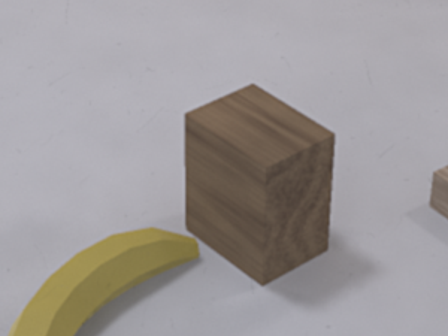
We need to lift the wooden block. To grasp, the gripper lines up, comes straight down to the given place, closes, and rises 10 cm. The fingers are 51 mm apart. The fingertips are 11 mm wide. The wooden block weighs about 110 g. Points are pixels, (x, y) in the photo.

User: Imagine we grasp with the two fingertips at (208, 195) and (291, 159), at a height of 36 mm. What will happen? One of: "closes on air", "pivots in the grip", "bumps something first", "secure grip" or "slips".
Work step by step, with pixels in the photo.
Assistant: Way in: clear.
The fingers overlap it by 34 mm from their tips.
Width at the pads: 44 mm
Once gripped, the pads press on it head-on.
Weight: about 110 g
Center of mass: (257, 183), 6 mm horizontally from the middle of where it's gripped
The pads can hold that.
Answer: secure grip
